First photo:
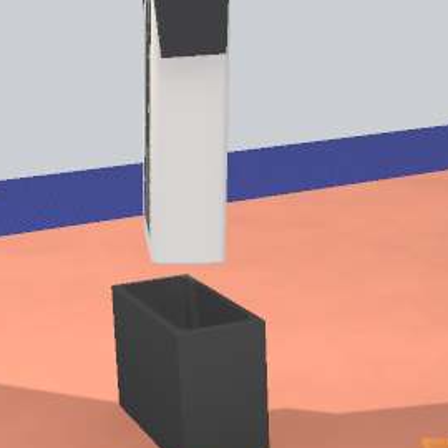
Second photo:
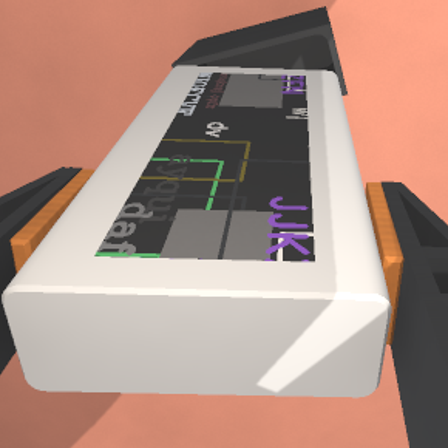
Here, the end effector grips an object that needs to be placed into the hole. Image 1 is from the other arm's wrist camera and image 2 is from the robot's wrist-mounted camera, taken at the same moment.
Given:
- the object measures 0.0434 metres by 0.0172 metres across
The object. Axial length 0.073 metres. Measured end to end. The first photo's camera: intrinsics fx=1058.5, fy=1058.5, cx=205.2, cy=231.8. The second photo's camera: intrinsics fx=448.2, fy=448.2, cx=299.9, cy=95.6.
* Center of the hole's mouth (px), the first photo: (183,301)
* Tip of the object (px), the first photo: (181,245)
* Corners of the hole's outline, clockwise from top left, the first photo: (120,285), (184,275), (254,318), (182,331)
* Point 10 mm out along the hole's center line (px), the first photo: (181,262)
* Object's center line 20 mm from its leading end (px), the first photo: (182,165)
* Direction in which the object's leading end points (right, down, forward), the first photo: [-0.01, 0.98, 0.20]
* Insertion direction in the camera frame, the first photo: [0.04, 0.97, 0.22]
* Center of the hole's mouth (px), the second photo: (260,80)
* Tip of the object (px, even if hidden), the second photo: (255,97)
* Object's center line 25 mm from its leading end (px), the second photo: (245,143)
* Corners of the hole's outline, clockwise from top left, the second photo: (179,69), (325,32), (340,90), (199,125)
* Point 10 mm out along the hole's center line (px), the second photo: (256,91)
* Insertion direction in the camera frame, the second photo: [0.01, -0.33, 0.94]
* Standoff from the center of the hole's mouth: 14.5 mm
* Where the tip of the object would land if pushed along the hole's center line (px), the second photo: (260,81)
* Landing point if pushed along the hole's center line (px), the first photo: (184,300)
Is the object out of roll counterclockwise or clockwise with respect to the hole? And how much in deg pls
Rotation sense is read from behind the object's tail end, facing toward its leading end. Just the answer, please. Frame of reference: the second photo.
17 degrees clockwise
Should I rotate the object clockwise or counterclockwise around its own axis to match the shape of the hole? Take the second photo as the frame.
Counterclockwise
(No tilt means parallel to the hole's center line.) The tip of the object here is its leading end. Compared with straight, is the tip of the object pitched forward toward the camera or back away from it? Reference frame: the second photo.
The tip is pitched forward toward the camera.
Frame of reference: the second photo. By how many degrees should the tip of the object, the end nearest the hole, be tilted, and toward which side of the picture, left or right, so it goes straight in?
2° to the right
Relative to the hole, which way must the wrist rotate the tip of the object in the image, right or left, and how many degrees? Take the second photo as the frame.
Right, 2 degrees
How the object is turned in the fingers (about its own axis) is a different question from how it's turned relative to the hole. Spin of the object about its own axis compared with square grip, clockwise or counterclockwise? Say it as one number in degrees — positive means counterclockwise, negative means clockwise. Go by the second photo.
0
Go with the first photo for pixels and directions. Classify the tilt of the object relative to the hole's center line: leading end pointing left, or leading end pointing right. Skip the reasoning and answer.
Left
